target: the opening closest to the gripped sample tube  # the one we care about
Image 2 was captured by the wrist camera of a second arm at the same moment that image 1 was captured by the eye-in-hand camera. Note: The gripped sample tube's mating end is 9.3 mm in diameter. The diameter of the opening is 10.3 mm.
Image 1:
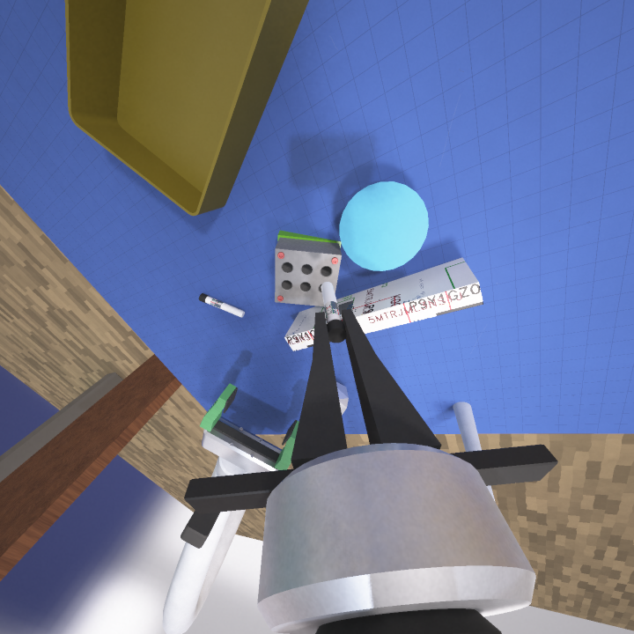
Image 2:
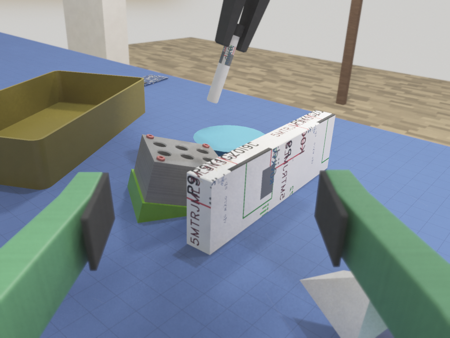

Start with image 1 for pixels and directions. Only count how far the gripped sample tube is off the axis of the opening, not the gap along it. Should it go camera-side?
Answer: No.
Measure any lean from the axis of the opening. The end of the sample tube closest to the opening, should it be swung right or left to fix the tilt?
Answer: It should be swung right.
